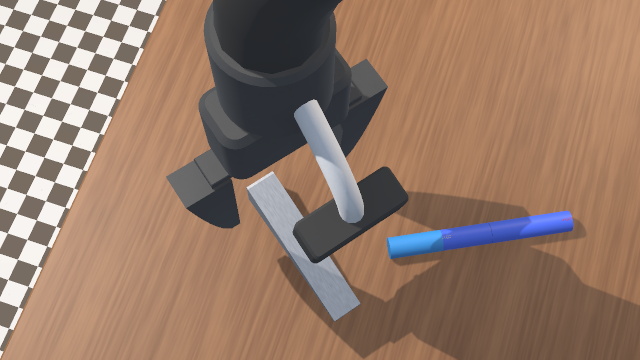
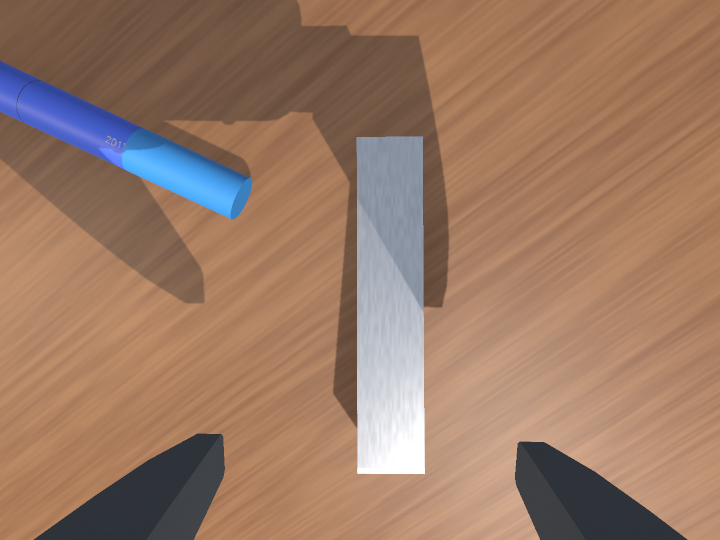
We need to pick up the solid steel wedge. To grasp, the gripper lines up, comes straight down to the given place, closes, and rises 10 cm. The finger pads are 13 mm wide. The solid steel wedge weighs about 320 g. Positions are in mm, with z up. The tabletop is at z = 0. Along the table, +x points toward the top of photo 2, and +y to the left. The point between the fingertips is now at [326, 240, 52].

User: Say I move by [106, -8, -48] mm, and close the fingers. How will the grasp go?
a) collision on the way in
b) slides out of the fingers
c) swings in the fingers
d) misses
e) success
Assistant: d

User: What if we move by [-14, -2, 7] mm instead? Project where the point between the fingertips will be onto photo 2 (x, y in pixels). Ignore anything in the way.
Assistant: [374, 519]

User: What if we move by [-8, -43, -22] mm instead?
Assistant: [498, 438]
